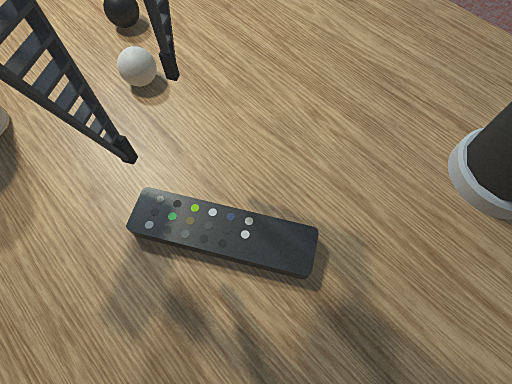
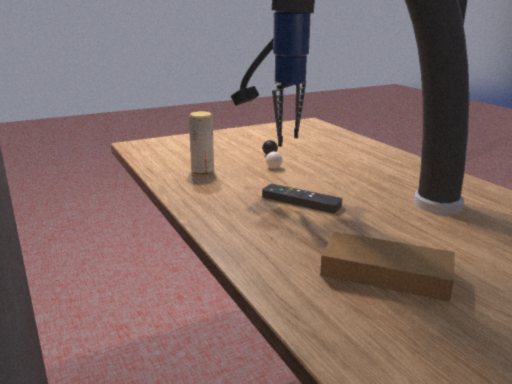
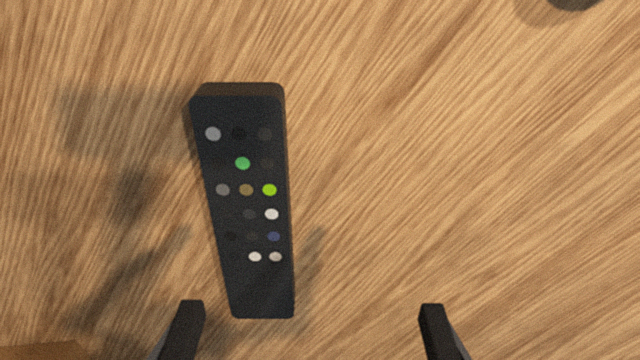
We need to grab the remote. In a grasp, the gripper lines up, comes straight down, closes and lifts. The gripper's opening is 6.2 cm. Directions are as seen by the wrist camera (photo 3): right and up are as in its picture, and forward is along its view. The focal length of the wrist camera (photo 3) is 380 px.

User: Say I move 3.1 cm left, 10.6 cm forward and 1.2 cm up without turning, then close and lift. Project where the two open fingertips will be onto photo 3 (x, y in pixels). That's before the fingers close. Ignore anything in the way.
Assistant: [207, 224] and [316, 226]

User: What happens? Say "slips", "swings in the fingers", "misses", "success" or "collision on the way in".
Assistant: success
